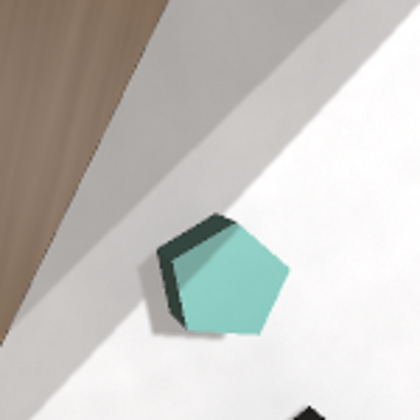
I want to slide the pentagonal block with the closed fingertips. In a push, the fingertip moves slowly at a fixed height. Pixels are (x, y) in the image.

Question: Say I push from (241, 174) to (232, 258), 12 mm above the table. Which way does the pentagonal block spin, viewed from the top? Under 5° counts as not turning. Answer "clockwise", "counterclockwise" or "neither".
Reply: neither
